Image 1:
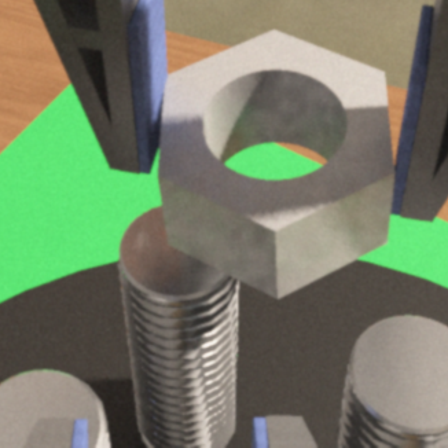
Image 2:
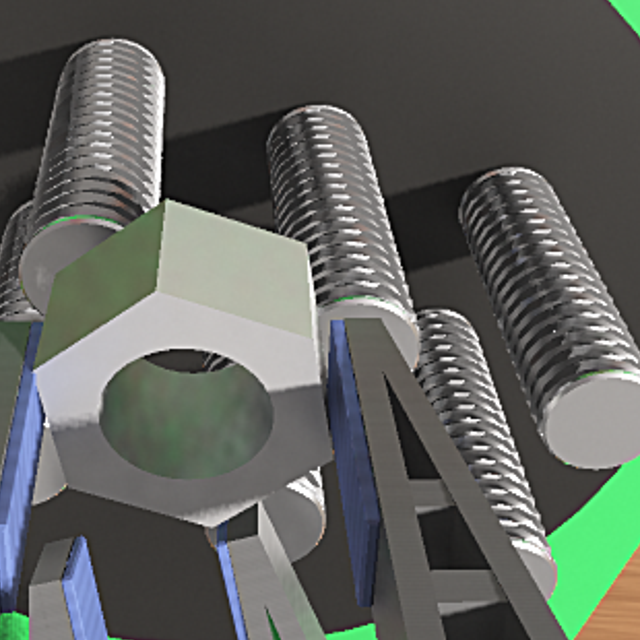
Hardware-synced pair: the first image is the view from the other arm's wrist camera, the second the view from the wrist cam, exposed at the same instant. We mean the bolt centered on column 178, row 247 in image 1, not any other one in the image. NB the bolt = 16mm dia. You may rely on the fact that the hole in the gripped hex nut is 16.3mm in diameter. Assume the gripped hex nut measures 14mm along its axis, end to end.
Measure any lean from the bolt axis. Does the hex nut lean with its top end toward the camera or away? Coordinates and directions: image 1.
toward

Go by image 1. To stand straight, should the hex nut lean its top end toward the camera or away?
away

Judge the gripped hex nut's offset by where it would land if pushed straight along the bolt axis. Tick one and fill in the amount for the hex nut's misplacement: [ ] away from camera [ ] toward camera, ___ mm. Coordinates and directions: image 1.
Away from camera, 0.7 mm

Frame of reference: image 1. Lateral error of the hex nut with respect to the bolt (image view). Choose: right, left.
Right

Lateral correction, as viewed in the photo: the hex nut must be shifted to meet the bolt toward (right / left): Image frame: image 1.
Left

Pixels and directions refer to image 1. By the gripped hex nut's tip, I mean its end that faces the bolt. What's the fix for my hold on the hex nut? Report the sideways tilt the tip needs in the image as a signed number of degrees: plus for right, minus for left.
-3°

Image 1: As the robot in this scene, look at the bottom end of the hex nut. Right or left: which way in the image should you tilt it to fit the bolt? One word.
left

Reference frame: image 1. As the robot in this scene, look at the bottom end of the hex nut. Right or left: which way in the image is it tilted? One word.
right
